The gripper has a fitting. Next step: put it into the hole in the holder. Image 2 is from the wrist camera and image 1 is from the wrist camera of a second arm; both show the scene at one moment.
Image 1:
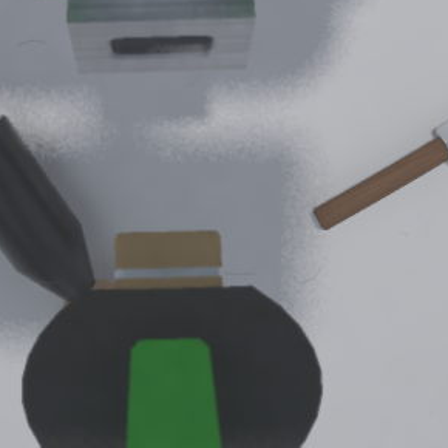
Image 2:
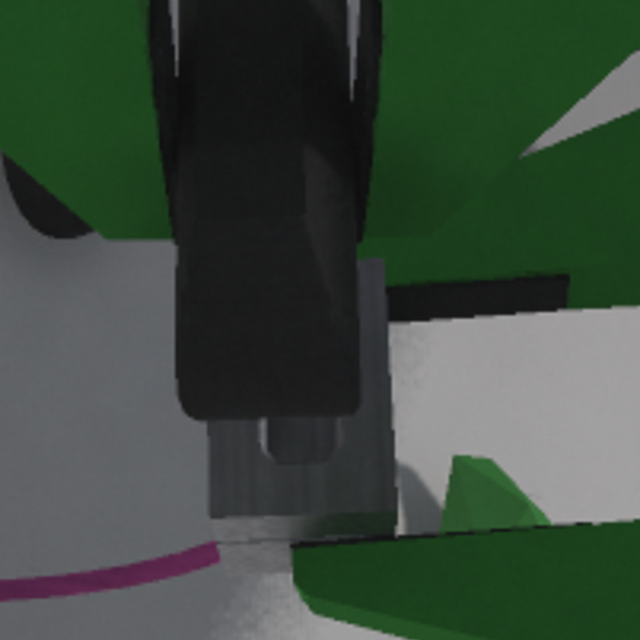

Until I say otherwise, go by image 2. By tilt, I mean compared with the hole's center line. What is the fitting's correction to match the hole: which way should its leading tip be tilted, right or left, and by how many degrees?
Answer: Left, 3 degrees

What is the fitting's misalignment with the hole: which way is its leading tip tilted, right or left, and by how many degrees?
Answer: Right, 3 degrees

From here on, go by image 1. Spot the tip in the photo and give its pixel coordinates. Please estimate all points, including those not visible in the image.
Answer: (167, 235)

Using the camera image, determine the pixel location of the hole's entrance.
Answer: (161, 47)

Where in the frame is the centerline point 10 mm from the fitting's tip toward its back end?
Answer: (169, 308)

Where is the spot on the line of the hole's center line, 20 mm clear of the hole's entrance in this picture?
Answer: (165, 179)

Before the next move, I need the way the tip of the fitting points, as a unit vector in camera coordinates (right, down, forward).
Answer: [-0.02, -0.91, 0.42]

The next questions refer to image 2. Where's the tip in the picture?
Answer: (289, 274)

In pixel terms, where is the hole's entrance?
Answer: (298, 385)

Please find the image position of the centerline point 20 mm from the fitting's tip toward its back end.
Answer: (268, 167)

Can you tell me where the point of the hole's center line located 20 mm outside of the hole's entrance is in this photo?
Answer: (292, 308)

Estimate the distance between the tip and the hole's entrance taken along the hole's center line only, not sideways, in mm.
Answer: 27.8 mm

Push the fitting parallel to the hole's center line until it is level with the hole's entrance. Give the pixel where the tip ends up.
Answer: (299, 385)

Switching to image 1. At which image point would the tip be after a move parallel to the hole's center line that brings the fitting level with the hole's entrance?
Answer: (162, 47)

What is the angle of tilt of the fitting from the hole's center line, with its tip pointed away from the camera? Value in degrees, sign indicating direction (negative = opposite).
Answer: -3
